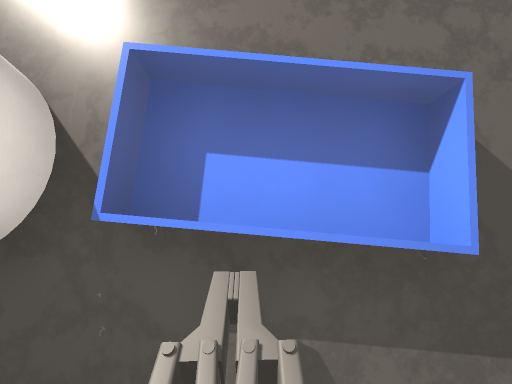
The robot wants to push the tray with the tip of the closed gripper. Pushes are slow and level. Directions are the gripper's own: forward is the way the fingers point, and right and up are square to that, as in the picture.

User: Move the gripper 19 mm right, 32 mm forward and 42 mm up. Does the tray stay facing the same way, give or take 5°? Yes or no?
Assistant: Yes
